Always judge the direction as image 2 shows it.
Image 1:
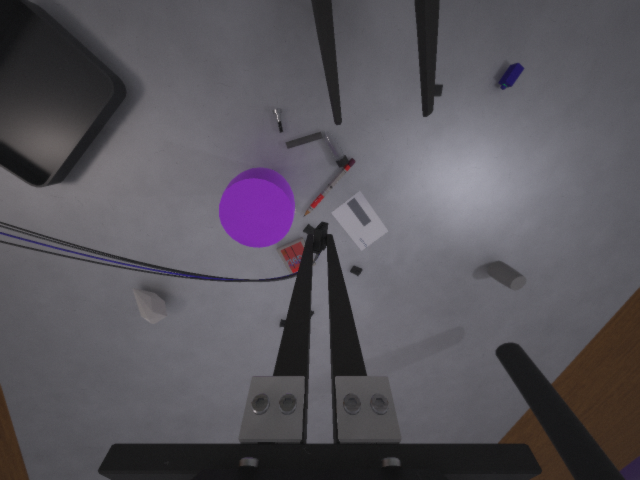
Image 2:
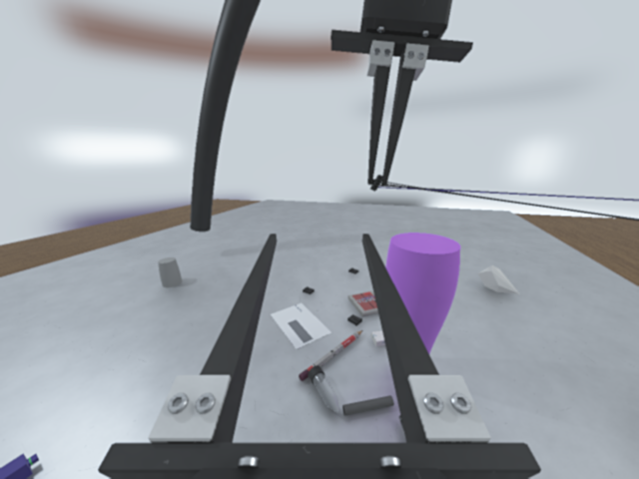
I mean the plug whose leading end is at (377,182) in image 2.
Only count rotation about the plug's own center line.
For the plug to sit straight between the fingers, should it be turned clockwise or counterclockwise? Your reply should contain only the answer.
counterclockwise
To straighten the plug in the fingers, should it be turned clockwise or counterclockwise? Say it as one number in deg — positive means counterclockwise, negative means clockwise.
21
